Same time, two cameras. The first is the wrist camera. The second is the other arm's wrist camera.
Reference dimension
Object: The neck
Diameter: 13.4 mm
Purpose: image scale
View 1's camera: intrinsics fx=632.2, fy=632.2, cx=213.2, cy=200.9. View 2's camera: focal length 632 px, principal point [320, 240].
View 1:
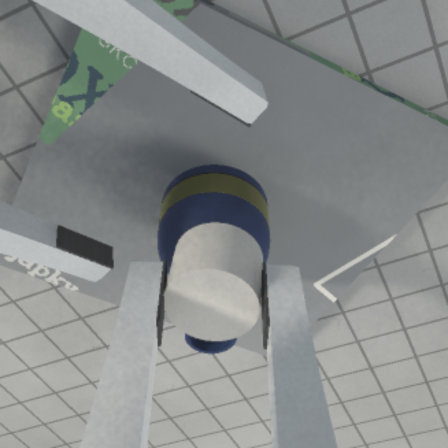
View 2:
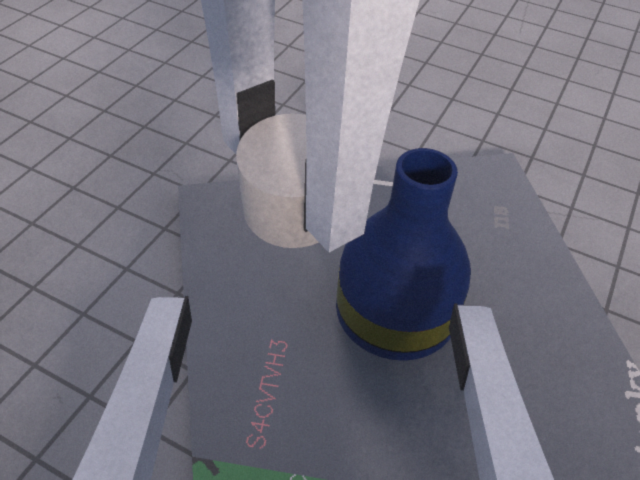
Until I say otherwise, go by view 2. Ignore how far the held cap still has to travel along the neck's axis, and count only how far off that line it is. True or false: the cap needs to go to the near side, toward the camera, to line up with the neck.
False
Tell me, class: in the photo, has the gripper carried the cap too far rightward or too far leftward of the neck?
It has carried it too far leftward.
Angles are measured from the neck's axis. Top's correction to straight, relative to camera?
7° away from the camera.
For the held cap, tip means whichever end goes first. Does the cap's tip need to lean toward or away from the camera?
It needs to lean toward the camera.
